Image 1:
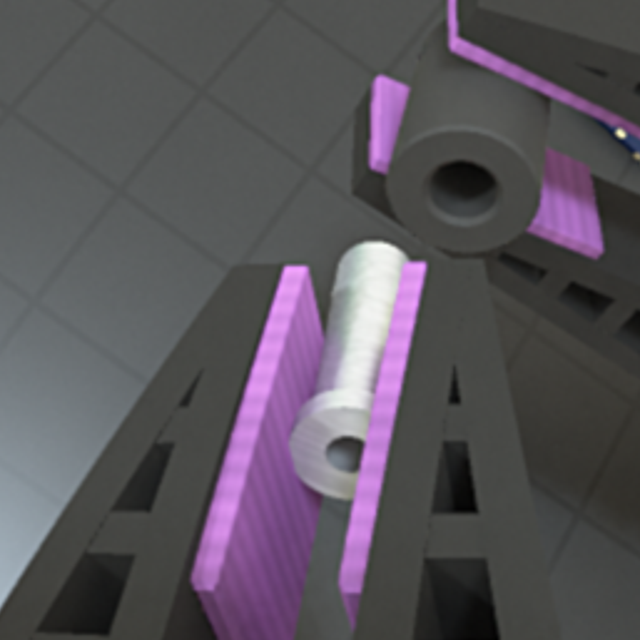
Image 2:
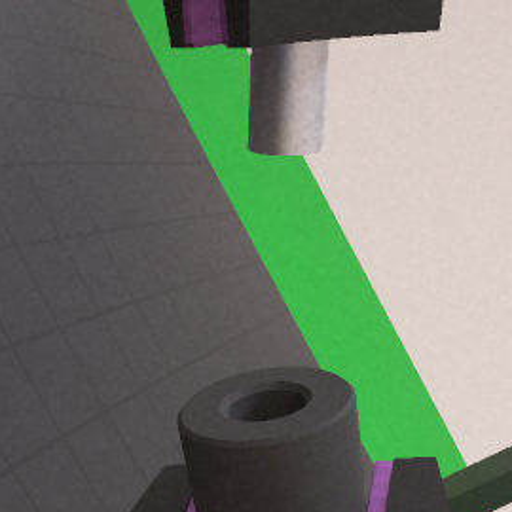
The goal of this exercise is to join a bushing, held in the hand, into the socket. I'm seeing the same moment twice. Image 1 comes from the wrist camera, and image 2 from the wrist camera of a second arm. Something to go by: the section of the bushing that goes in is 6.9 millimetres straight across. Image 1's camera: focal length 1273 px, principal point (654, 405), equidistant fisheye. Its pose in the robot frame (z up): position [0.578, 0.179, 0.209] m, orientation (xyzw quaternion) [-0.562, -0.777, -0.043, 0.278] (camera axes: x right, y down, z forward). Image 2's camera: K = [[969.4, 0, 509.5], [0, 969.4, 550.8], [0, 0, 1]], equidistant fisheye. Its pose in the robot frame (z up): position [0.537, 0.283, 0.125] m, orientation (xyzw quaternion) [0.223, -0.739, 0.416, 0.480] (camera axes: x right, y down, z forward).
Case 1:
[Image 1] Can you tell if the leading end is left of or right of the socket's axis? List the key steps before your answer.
Leading end at (375, 274), socket at (462, 193)
Gap along the axis ≈ 21.5 mm
Pushed straight in, it lands at (408, 141)
Its miss has a component of 63.9 px left
Scale that way ≈ 9.62 px/mm
Offset = 63.9 / 9.62 = 6.6 mm
Answer: Left
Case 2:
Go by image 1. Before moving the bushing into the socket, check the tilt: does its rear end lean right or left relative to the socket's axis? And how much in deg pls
3 degrees right
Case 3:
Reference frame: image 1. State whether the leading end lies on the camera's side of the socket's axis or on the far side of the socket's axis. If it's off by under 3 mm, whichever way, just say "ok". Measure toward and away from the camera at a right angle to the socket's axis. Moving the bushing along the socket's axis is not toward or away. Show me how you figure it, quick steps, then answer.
Image 1: leading end at (375, 274), socket at (462, 193)
Image 2: leading end at (285, 148), socket at (265, 400)
Let g be the gap along the axis, d the offset away from image 1's camera, and s the offset to the right in image 1
s ≈ -6.6 mm
In image 1 it looks 8.4 mm out along the axis: 0.59 g + 0.81 d + 0.03 s = 8.4
In image 2 it looks 22.5 mm out along the axis: 0.92 g - 0.02 d - 0.4 s = 22.5
Solving: g = 21.5 mm, d = -5.0 mm
Answer: Camera's side
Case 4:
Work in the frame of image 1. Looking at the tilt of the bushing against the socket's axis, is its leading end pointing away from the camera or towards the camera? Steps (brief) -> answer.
Leading end at (375, 274)
20 mm back along its center line: (354, 419)
If it were straight, that would be at (338, 438)
The difference has a component of 19.9 px towards the camera
At about 8.75 px/mm, that's 19.9 / 8.75 = 2.3 mm
Its rear end leans asin(2.3 / 20) = 7° that way, so its leading end points away from the camera
Answer: Away
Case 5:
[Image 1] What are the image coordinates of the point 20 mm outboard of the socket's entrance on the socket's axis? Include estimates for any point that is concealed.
(440, 319)
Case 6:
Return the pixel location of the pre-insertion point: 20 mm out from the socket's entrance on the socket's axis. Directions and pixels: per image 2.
(238, 185)
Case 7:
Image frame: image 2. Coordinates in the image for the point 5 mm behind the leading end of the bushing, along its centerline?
(287, 94)
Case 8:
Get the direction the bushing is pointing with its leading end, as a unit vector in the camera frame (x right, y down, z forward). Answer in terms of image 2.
[-0.11, 0.82, 0.56]
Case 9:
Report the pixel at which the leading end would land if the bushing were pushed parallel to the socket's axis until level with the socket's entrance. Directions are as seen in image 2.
(308, 365)
